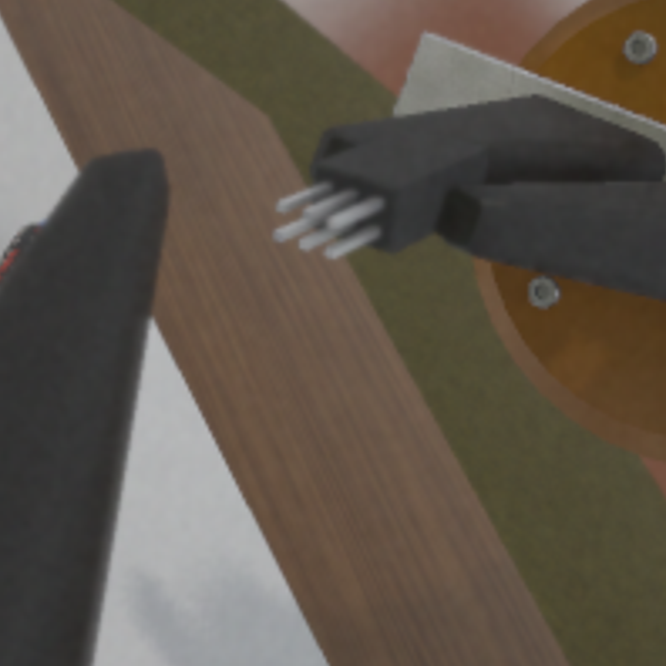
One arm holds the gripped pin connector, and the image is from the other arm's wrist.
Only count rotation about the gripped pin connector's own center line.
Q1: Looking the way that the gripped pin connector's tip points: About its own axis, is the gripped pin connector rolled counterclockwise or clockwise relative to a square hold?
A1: clockwise

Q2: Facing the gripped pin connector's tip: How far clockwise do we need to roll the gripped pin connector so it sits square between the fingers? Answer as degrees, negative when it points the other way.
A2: 8
